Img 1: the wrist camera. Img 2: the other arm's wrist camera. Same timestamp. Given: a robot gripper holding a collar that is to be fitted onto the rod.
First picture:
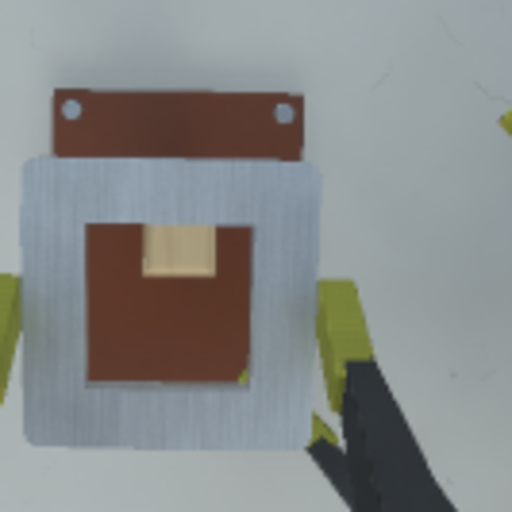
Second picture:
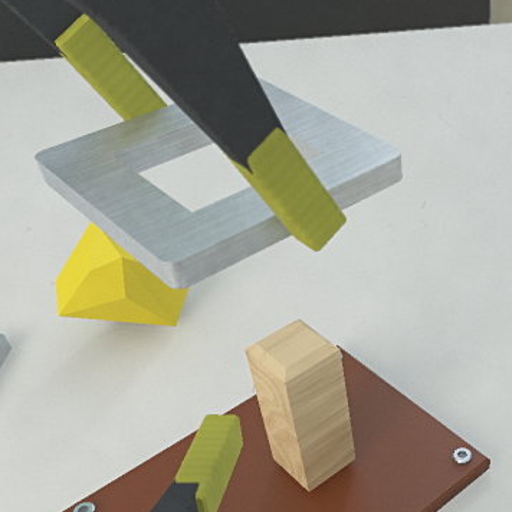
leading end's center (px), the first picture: [168, 303]
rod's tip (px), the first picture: [179, 240]
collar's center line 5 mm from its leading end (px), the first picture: [168, 308]
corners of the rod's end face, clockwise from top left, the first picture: [152, 213], [207, 214], [206, 268], [152, 267]
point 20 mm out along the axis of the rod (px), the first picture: [179, 251]
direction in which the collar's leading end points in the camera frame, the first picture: [-0.03, -0.09, 1.00]
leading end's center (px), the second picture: [224, 179]
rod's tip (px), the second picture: [291, 342]
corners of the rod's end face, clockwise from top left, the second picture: [255, 342], [296, 319], [327, 342], [285, 367]
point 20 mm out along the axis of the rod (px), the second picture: [277, 273]
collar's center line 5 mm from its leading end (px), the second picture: [218, 155]
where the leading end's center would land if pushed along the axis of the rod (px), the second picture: [265, 351]
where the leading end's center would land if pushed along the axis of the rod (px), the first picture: [171, 267]
